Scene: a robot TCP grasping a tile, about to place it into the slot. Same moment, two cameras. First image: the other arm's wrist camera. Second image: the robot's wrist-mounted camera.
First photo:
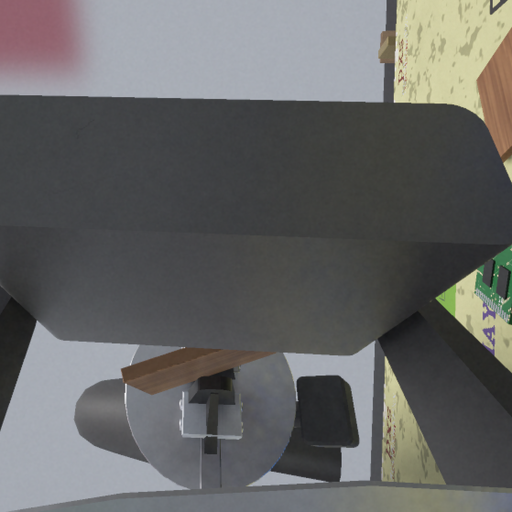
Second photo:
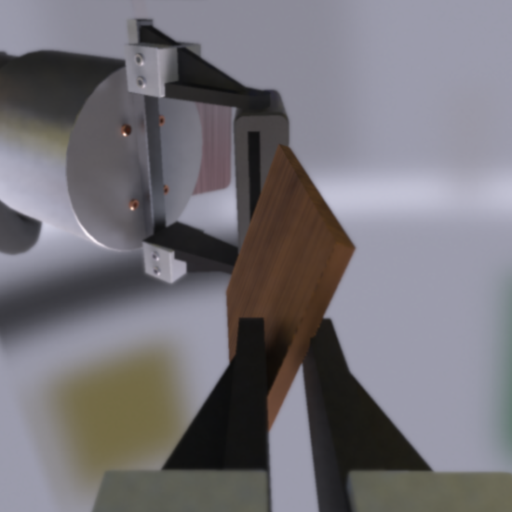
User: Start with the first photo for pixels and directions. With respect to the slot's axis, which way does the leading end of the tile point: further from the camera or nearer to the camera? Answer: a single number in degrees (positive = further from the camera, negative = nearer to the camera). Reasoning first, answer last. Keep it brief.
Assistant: Leading end at (215, 344)
50 mm back along its center line: (213, 365)
If it were straight, that would be at (209, 377)
The difference has a component of 12.4 px further from the camera
At about 2.92 px/mm, that's 12.4 / 2.92 = 4.2 mm
Its tail end leans asin(4.2 / 50) = 5° that way, so its leading end points nearer to the camera
Answer: -5

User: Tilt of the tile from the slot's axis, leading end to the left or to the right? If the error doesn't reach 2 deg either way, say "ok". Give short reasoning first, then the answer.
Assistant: Leading end at (215, 344)
50 mm back along its center line: (213, 365)
If it were straight, that would be at (209, 377)
The difference has a component of 2.1 px to the right
At about 2.77 px/mm, that's 2.1 / 2.77 = 0.8 mm
Its tail end leans asin(0.8 / 50) = 1° that way, so its leading end points to the left
Answer: ok

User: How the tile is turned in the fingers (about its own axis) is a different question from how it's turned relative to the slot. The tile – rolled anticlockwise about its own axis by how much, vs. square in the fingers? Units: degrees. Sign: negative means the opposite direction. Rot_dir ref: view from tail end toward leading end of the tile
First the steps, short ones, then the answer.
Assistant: Across its leading end, its midline runs from (121, 375) to (306, 314)
Square in the fingers, that would run from (119, 342) to (315, 346)
So it's rolled about 19° clockwise
Answer: -19

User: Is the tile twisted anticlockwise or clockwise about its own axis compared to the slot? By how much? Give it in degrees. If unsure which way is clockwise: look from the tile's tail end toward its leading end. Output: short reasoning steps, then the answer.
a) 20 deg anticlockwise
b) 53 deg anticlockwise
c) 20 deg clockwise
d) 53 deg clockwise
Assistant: Across its leading end, its midline runs from (121, 375) to (306, 314)
Matched to the slot, that would run from (119, 339) to (315, 349)
So it's rolled about 20° clockwise
Answer: c
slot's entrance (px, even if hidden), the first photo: (205, 315)
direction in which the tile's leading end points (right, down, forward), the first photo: [-0.06, -0.48, -0.87]
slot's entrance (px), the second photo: (255, 202)
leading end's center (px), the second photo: (255, 223)
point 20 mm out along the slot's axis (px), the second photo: (255, 224)
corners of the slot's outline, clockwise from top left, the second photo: (247, 131), (259, 130), (261, 263), (251, 263)
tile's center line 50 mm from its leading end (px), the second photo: (276, 318)
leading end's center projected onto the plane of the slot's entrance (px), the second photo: (255, 193)
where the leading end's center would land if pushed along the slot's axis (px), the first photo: (221, 315)

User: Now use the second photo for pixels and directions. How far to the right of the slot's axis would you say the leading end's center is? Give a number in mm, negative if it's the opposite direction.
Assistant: 0.1

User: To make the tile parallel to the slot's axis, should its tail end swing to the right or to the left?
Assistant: left
